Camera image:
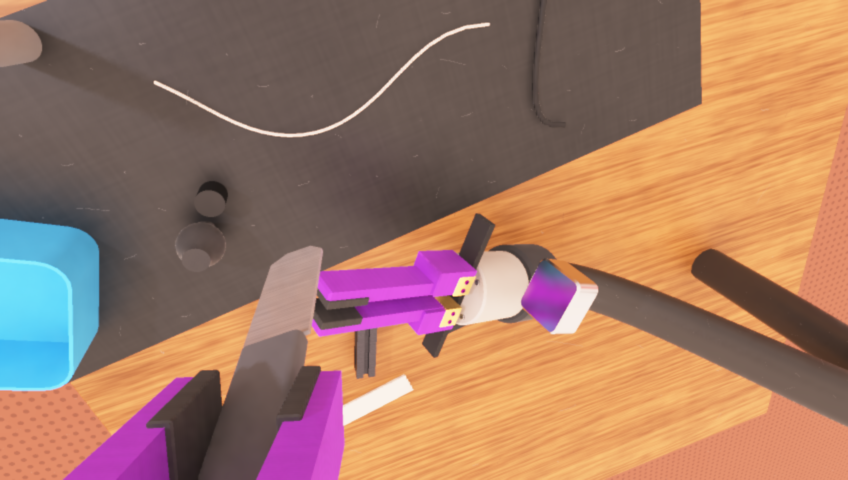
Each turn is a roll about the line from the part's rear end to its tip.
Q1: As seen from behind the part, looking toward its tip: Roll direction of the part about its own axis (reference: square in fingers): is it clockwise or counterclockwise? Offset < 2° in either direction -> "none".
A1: Counterclockwise
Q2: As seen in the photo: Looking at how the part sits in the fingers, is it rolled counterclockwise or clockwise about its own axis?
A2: Counterclockwise
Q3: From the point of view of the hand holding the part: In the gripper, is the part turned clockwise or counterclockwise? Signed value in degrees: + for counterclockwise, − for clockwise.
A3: 18.0
